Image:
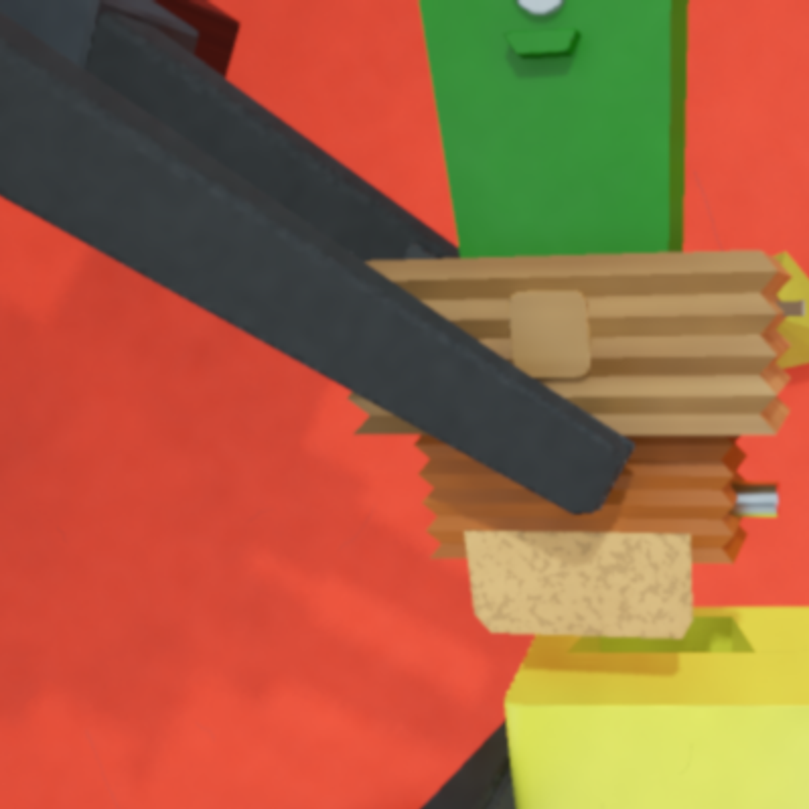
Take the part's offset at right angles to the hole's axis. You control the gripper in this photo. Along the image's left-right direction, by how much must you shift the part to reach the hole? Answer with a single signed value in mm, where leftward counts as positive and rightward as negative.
-7.7 mm

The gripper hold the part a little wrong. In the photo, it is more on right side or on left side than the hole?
Left side

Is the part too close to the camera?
Yes.

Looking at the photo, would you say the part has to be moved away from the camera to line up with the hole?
Yes
